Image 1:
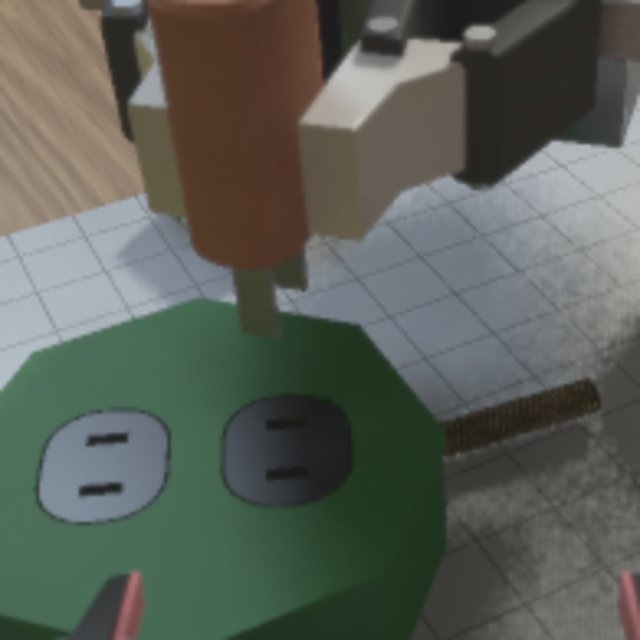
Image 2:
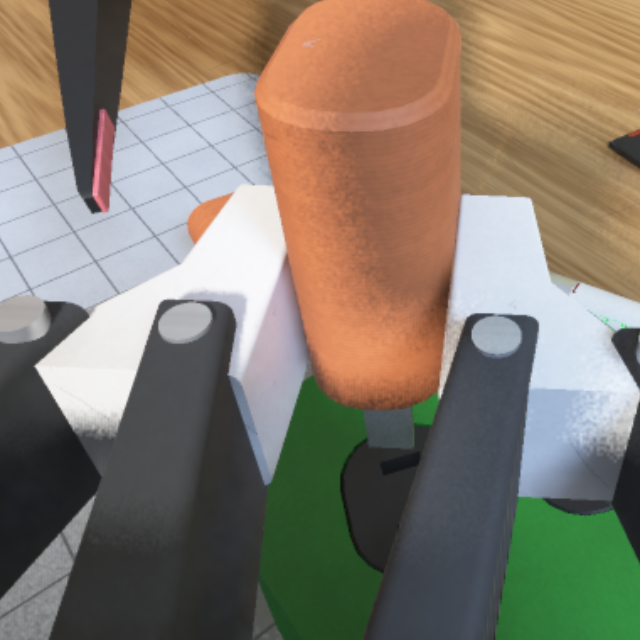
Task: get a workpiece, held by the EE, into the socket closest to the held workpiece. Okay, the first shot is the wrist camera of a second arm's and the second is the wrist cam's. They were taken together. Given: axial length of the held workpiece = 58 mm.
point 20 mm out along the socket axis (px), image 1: (274, 361)
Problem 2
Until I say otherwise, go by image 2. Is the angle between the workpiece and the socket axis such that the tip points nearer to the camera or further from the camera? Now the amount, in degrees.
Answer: 0.0 degrees
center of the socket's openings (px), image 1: (286, 447)
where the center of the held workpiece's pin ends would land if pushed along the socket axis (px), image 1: (293, 438)
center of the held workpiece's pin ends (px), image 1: (276, 310)
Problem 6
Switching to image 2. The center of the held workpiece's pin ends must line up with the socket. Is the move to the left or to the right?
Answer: right
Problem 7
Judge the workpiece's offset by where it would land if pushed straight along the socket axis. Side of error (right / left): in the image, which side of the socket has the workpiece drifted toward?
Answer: Left
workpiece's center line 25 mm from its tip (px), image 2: (387, 287)
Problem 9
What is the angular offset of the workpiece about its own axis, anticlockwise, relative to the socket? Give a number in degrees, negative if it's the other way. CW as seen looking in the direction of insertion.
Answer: -21.6
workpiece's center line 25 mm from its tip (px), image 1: (258, 178)
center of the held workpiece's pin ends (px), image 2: (398, 407)
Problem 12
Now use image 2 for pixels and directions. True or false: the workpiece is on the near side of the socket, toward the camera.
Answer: True
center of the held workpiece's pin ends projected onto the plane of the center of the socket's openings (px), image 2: (407, 506)
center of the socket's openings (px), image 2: (410, 493)
